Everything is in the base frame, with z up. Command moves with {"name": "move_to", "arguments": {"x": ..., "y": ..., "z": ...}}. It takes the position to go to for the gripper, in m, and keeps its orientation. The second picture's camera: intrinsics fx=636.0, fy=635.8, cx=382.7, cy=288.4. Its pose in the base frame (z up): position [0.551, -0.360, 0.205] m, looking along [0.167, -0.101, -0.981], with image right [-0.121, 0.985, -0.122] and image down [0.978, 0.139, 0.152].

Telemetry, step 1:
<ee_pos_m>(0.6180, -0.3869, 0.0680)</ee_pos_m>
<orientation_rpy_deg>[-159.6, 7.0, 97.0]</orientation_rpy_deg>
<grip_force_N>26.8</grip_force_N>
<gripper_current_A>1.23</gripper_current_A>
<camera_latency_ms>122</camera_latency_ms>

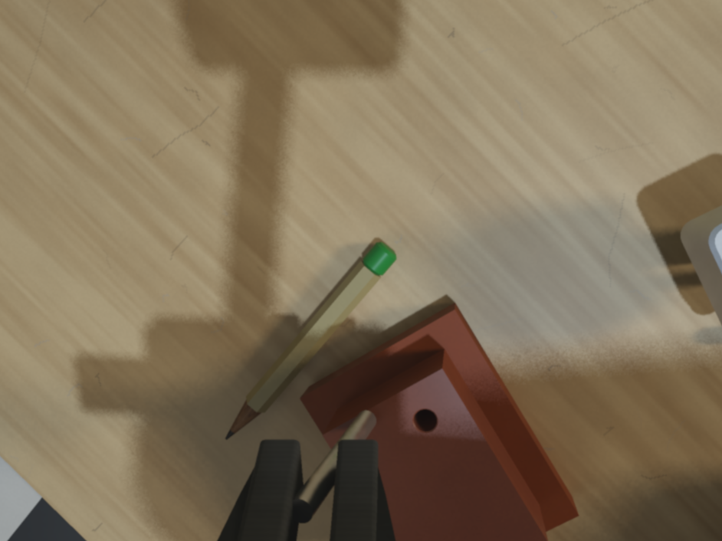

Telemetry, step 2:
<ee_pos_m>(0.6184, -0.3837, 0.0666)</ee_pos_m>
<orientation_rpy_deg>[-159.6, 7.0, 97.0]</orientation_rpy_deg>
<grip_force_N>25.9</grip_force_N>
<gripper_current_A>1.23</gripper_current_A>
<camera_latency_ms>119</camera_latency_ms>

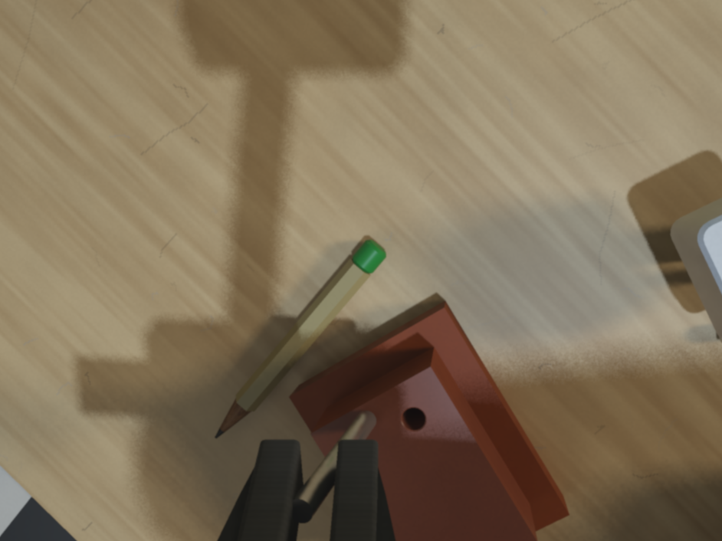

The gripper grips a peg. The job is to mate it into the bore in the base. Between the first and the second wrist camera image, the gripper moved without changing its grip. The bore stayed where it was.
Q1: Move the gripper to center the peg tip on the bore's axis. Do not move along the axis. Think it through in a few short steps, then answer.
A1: Now at (0.6184, -0.3837, 0.0666)
Move by (-0.0022, 0.0130, 0.0000)
x: 0.6184 - 0.0022 = 0.6162
y: -0.3837 + 0.0130 = -0.3707
z: 0.0666 + 0.0000 = 0.0666
=> {"name": "move_to", "arguments": {"x": 0.6162, "y": -0.3707, "z": 0.0666}}
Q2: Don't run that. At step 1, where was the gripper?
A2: (0.6180, -0.3869, 0.0680)
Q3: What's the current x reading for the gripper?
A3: 0.6184
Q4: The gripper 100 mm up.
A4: {"name": "move_to", "arguments": {"x": 0.6184, "y": -0.3837, "z": 0.1666}}
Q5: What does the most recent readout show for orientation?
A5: [-159.6, 7.0, 97.0]
